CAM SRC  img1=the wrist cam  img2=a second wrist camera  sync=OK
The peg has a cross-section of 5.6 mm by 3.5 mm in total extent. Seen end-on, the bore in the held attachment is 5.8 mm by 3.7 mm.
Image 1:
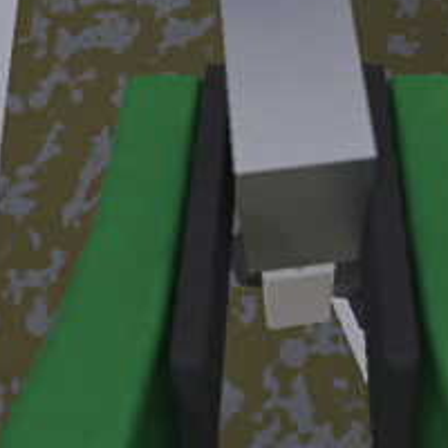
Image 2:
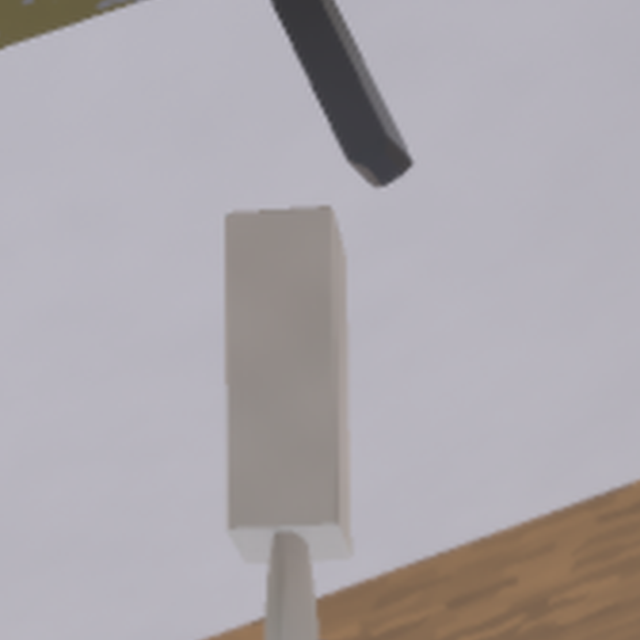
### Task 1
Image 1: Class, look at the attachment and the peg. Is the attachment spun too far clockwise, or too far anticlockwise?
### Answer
clockwise
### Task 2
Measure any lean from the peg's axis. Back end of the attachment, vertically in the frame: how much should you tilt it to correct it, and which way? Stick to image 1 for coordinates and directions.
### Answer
13.5°, down
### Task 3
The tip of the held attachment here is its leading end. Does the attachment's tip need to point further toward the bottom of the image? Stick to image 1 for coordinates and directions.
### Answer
No
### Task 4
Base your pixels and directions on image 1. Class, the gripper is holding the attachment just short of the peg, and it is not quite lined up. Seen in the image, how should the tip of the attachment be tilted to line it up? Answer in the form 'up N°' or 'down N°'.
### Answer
up 13.5°
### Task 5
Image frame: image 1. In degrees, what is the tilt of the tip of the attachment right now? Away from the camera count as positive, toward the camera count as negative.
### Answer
+18.9°
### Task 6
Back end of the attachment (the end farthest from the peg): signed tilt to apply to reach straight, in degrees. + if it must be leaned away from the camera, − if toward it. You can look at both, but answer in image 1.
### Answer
18.9°
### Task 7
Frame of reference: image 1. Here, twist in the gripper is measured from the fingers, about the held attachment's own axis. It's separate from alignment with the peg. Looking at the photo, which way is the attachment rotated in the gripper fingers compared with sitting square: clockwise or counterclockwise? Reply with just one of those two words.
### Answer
counterclockwise
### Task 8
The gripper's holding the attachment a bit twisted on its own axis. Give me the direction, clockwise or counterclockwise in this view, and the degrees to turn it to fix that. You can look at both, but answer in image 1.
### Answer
Clockwise, 6.9°
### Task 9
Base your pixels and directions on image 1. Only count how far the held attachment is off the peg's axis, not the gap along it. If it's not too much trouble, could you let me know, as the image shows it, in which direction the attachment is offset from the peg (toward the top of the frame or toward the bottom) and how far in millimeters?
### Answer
Toward the bottom of the frame, 1.8 mm
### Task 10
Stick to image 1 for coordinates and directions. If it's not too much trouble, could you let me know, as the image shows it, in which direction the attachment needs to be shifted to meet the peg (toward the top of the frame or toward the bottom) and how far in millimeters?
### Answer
Toward the top of the frame, 1.8 mm
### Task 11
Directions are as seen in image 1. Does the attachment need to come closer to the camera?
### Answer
No.
